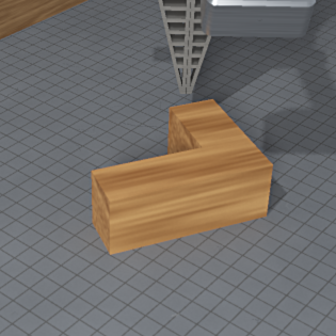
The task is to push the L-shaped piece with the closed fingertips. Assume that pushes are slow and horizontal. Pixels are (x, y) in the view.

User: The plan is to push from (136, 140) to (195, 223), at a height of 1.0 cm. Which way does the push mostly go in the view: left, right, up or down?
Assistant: down

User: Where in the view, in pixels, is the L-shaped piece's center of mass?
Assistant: (190, 177)

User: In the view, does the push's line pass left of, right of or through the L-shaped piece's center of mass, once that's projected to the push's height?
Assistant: Left of it

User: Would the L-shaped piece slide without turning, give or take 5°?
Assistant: No.
